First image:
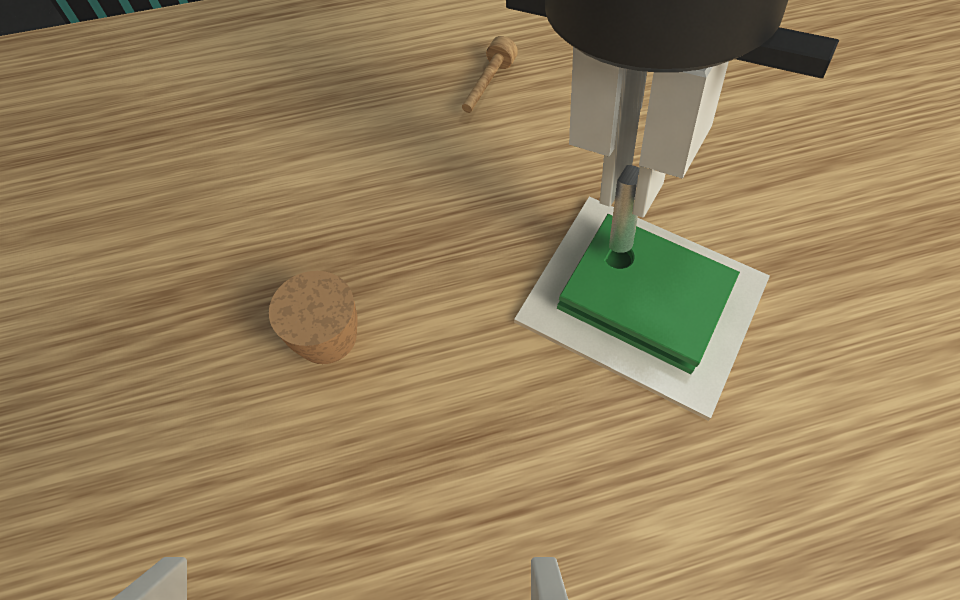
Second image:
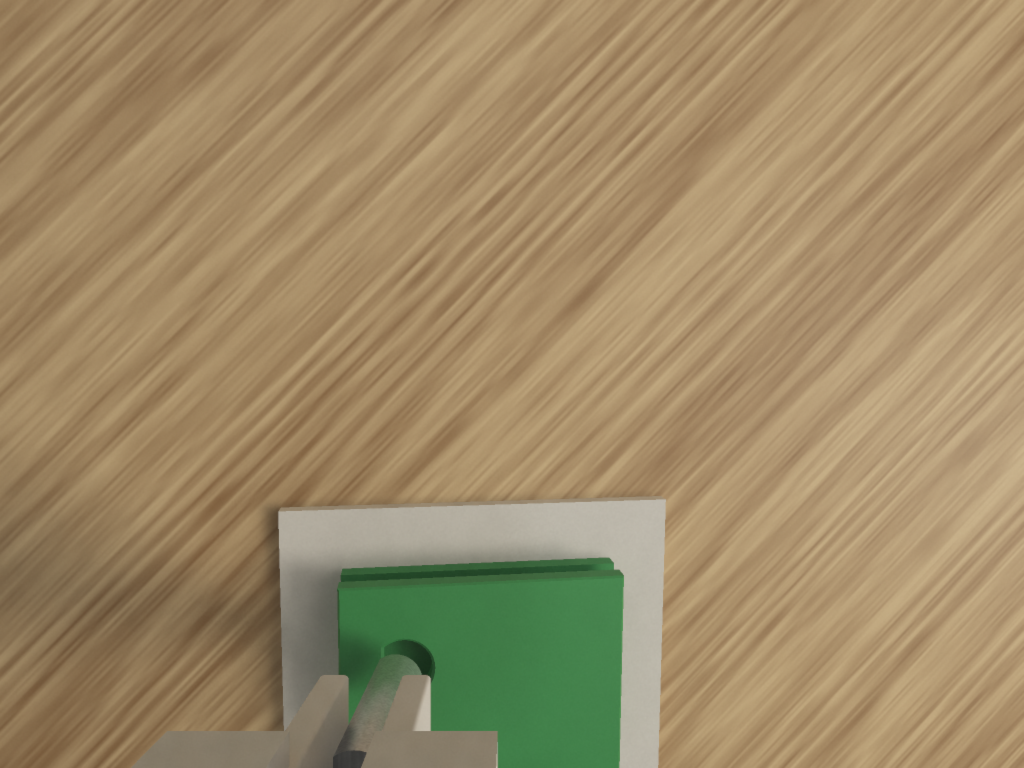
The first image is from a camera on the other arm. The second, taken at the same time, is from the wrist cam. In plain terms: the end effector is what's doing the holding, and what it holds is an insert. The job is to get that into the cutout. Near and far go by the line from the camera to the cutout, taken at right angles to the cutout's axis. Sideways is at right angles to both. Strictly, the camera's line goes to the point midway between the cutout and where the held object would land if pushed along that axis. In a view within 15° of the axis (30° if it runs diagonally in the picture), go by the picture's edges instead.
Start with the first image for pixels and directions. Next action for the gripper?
Tilt the insert's tail end 7° to the right and 7° nearer to the camera, pivoting on its tip. Move the insert 1.2 mm to the right and 1.4 mm nearer to the camera. Then guide it straight in.
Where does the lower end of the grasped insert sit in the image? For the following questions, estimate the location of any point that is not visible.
(619, 242)
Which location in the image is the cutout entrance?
(618, 255)
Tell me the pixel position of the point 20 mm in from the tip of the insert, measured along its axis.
(625, 207)
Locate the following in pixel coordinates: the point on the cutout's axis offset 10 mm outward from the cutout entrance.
(623, 242)
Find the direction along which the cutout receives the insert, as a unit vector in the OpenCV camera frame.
[0.00, 0.47, 0.88]
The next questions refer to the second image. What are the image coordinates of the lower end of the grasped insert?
(395, 681)
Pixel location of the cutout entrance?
(402, 669)
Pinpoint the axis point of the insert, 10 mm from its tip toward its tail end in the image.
(386, 704)
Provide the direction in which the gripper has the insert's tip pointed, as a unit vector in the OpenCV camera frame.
[0.00, 0.00, 1.00]
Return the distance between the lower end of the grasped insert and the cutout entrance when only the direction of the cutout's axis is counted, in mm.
6.8
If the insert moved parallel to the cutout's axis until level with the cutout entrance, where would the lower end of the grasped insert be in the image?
(396, 664)
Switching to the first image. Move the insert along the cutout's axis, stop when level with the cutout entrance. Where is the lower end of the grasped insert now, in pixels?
(616, 251)
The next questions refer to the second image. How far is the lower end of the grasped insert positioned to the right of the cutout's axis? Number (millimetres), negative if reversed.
-1.4
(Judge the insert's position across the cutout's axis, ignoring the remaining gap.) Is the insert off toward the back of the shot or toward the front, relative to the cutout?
Toward the front
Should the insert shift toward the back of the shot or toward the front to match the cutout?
Toward the back
